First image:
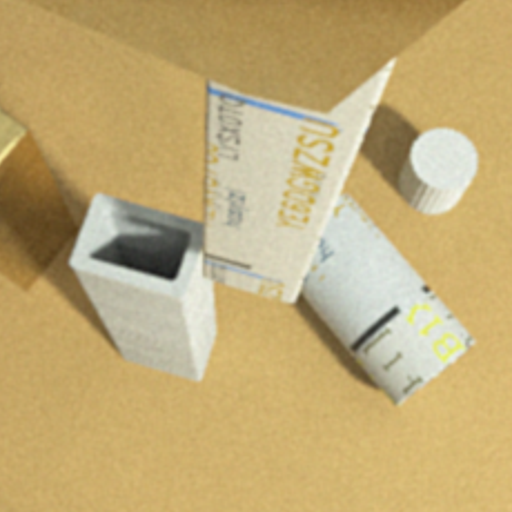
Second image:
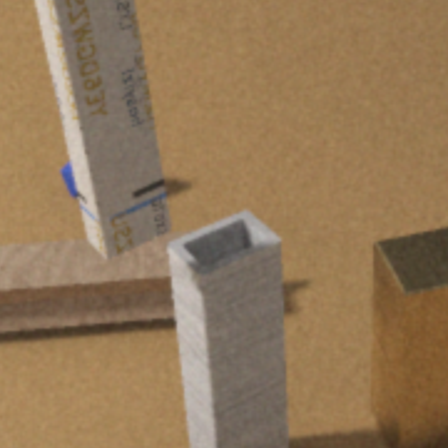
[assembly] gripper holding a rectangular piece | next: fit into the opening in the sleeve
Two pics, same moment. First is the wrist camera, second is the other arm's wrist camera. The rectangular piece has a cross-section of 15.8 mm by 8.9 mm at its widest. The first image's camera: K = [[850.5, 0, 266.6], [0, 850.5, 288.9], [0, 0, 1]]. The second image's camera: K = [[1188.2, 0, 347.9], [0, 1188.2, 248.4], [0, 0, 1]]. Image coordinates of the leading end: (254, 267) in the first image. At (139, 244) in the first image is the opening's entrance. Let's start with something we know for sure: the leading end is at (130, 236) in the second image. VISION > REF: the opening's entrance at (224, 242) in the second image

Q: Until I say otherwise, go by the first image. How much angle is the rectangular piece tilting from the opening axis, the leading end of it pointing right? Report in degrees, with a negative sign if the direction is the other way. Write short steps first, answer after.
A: Leading end at (254, 267)
50 mm back along its center line: (283, 131)
If it were straight, that would be at (265, 122)
The difference has a component of 16.2 px right
At about 9.04 px/mm, that's 16.2 / 9.04 = 1.8 mm
Its upper end leans asin(1.8 / 50) = 2° that way, so its leading end points left
Answer: -2

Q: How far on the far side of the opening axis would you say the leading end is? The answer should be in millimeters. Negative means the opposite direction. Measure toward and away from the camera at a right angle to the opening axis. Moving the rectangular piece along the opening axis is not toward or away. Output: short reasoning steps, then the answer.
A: The first image: leading end at (254, 267), opening at (139, 244)
The second image: leading end at (130, 236), opening at (224, 242)
Let g be the gap along the axis, d the offset away from the first image's camera, and s the offset to the right in the first image
s ≈ 19.1 mm
In the first image it looks -8.8 mm out along the axis: 0.36 g + 0.92 d - 0.16 s = -8.8
In the second image it looks 2.6 mm out along the axis: 0.8 g - 0.35 d - 0.49 s = 2.6
Solving: g = 10.4 mm, d = -10.3 mm
Answer: -10.3

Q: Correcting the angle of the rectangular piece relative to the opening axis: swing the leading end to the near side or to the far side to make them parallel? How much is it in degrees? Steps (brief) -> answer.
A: If it were straight, the rectangular piece would be seen about 19° from end-on
It's seen about 18° from end-on
Its upper end leans 19 - 18 = 1° to the near side, so its leading end points to the far side
Answer: Near side, 1°

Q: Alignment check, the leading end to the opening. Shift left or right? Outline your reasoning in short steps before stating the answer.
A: Leading end at (254, 267), opening at (139, 244)
Gap along the axis ≈ 10.5 mm
Pushed straight in, it lands at (253, 285)
Its miss has a component of 107.4 px right
Scale that way ≈ 5.61 px/mm
Offset = 107.4 / 5.61 = 19.1 mm
Answer: Left
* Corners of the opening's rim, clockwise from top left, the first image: (104, 207), (193, 232), (176, 283), (85, 257)
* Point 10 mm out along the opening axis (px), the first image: (133, 224)
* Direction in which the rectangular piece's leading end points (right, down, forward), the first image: [-0.08, 0.27, 0.96]
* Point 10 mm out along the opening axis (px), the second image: (221, 205)
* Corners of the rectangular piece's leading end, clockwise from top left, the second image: (90, 242), (151, 214), (170, 231), (109, 260)
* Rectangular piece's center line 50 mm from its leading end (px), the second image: (89, 24)
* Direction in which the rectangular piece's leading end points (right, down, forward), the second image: [0.04, 0.78, 0.63]
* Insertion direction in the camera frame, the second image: [0.00, 0.79, 0.61]
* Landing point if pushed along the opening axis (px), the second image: (135, 275)
